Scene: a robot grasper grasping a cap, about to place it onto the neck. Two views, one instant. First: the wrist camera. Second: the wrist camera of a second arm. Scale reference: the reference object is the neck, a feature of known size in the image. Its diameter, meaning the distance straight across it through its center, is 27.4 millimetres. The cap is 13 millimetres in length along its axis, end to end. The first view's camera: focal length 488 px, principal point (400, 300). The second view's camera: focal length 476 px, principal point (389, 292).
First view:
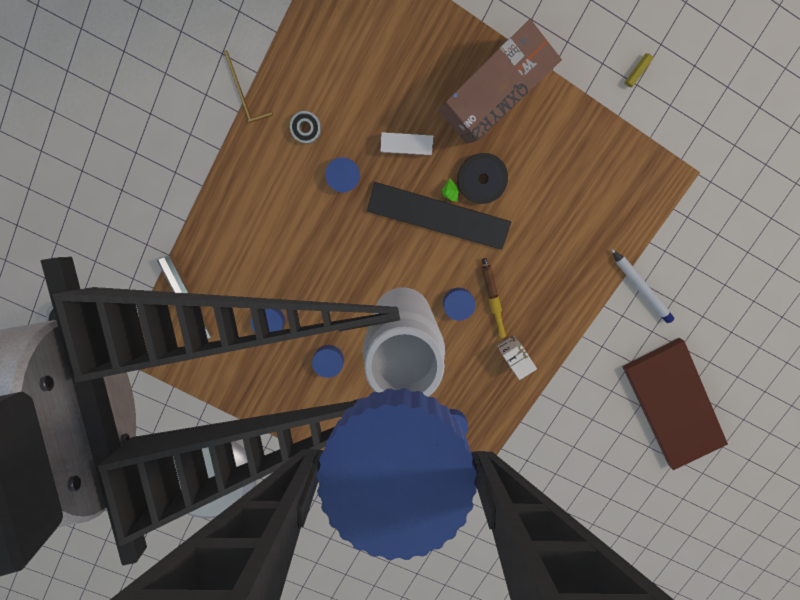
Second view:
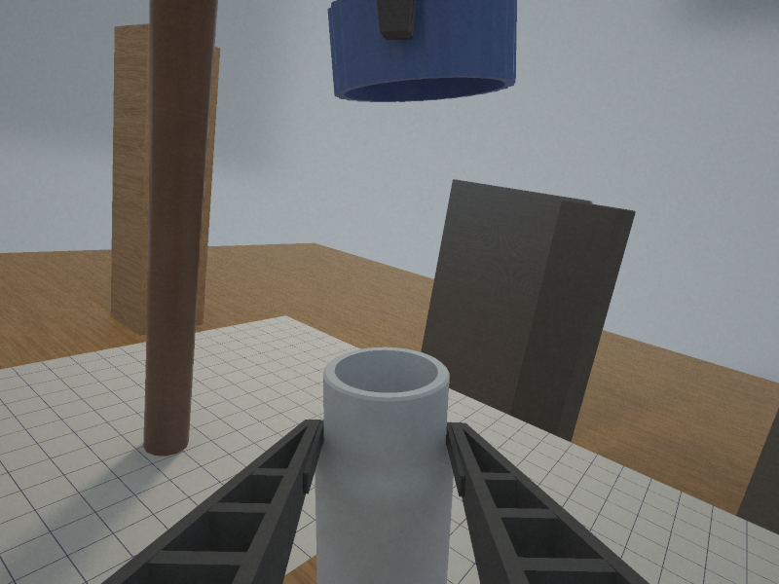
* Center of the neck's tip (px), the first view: (404, 366)
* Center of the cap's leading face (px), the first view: (398, 457)
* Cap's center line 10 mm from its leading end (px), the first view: (396, 476)
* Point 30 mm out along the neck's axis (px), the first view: (405, 395)
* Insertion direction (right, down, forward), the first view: [0.00, -0.13, 0.99]
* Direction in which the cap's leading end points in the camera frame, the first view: [0.03, -0.06, 1.00]
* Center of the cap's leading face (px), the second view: (423, 91)
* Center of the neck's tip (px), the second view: (386, 369)
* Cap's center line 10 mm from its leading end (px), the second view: (421, 30)
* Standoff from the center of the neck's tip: 56.0 mm
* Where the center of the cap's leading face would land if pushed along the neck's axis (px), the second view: (413, 375)
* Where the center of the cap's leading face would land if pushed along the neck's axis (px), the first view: (398, 383)
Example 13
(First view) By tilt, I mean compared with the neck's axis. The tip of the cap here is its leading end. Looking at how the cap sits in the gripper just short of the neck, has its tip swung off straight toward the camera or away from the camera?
Its tip has swung 4° away from the camera.
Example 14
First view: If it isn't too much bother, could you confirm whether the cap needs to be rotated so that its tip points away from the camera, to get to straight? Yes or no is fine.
No
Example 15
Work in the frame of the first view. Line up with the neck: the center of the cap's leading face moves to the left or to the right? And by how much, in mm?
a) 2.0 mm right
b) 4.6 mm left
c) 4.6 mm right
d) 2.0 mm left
a
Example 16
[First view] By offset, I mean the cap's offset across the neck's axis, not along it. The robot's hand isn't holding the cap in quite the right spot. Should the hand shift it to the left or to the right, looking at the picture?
It should shift it to the right.
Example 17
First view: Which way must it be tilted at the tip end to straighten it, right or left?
left
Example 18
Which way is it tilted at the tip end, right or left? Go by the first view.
right
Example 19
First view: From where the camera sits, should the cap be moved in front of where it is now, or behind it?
in front
